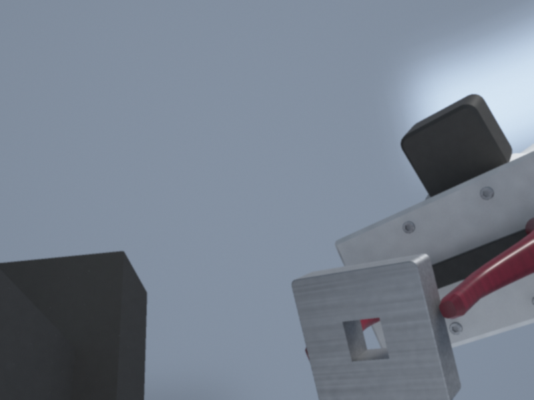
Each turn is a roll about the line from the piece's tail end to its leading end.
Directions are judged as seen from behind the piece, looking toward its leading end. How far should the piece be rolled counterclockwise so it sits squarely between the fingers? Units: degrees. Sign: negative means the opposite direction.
-12
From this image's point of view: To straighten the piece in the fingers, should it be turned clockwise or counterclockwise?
Counterclockwise
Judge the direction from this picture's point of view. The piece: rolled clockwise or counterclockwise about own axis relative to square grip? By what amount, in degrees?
12 degrees clockwise
